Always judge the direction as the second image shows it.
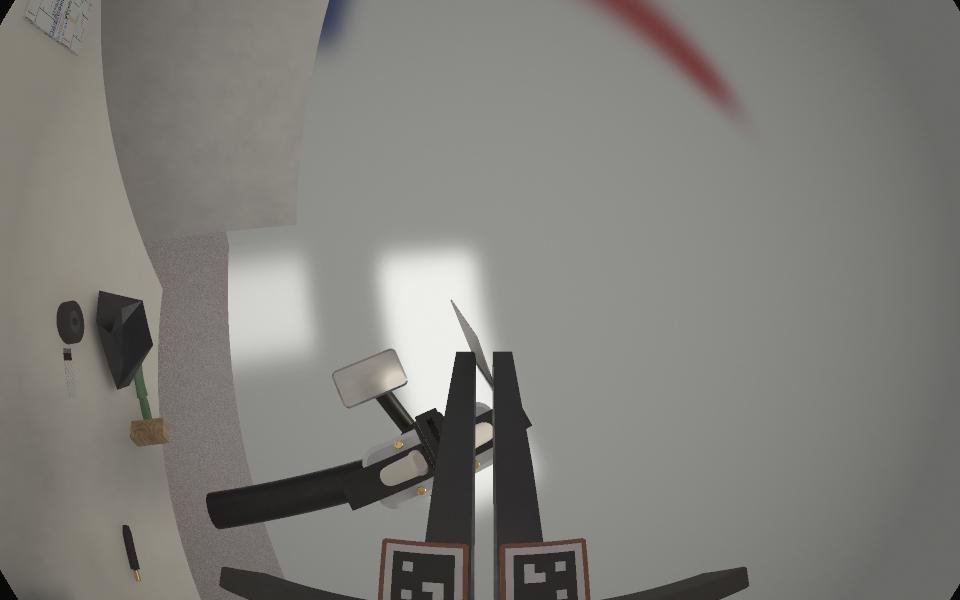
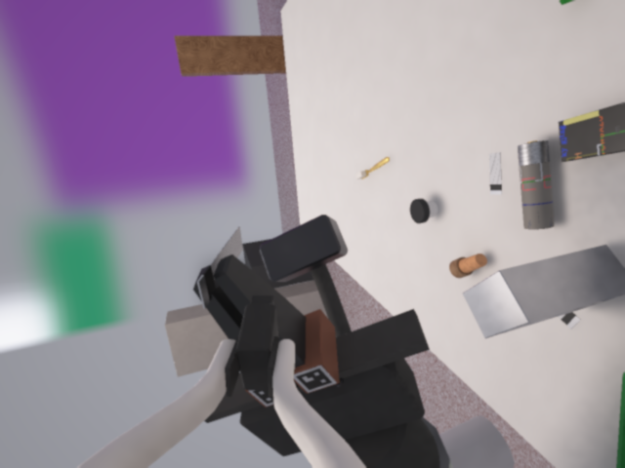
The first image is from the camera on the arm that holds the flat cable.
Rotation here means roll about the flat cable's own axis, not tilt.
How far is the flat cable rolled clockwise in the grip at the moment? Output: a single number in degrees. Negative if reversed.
+30

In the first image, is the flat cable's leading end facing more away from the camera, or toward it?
Away

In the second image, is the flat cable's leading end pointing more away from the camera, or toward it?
Toward
